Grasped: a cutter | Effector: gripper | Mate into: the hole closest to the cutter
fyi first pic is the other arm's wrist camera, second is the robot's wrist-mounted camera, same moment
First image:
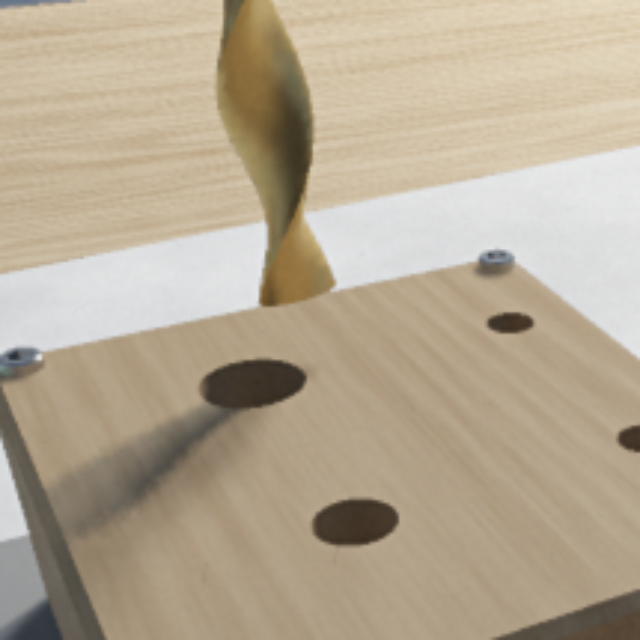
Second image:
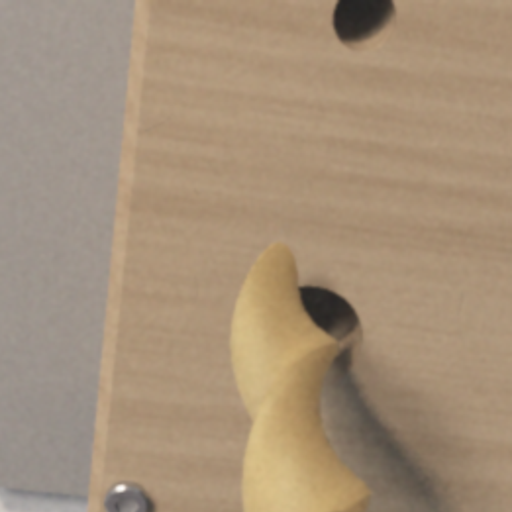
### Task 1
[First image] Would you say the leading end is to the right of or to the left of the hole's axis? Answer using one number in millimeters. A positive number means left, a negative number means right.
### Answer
-8

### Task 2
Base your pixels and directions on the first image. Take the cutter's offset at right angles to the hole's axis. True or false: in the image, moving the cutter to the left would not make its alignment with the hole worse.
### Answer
True

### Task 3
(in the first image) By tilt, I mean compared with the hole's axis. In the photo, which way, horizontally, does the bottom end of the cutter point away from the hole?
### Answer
Right

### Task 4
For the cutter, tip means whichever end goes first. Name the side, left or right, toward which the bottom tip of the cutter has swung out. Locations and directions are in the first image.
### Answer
right

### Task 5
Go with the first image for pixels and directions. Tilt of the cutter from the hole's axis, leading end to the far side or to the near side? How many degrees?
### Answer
Far side, 0.8°

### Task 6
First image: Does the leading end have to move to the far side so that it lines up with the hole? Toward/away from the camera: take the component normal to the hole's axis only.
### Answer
No
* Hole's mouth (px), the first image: (252, 383)
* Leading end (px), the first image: (297, 293)
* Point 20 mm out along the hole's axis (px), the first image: (231, 254)
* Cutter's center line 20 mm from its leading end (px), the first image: (275, 163)
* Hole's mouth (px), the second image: (306, 339)
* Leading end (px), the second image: (276, 289)
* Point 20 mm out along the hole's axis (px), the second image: (319, 406)
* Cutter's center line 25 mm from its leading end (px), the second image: (289, 383)
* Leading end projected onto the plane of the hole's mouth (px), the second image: (271, 261)
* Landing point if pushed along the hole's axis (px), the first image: (305, 350)
